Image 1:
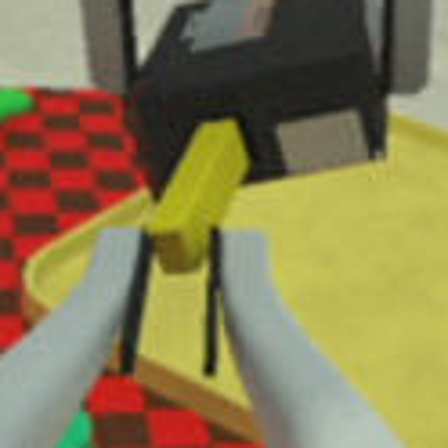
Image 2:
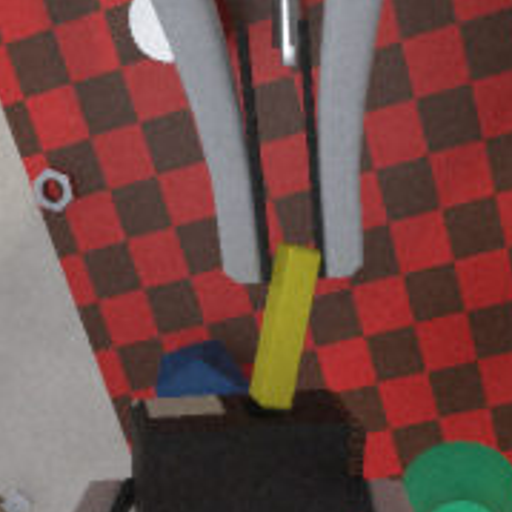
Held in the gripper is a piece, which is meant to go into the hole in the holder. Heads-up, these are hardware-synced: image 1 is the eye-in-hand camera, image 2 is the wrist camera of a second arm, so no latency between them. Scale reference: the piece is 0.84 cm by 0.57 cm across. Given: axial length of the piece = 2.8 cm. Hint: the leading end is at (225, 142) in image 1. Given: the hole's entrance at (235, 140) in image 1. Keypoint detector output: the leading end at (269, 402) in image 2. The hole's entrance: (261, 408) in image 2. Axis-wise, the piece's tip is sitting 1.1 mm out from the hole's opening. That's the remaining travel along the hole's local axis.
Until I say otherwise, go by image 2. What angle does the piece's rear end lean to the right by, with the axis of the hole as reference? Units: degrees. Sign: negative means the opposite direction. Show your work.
Leading end at (269, 402)
20 mm back along its center line: (290, 291)
If it were straight, that would be at (273, 293)
The difference has a component of 18.1 px to the right
At about 5.87 px/mm, that's 18.1 / 5.87 = 3.1 mm
Its rear end leans asin(3.1 / 20) = 9° that way, so its leading end points to the left
Answer: 9
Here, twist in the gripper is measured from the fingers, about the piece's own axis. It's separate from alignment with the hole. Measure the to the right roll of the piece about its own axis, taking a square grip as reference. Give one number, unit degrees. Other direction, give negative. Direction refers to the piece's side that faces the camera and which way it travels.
19
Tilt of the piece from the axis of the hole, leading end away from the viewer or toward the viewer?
Toward
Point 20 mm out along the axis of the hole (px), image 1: (218, 196)
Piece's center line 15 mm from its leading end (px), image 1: (198, 198)
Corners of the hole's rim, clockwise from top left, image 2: (240, 399), (272, 398), (283, 416), (250, 418)
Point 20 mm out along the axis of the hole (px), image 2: (265, 299)
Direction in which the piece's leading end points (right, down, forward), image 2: [-0.19, 0.95, 0.23]
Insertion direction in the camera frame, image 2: [-0.04, 0.91, 0.41]
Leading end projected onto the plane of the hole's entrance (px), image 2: (269, 408)
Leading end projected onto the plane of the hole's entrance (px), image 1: (226, 140)
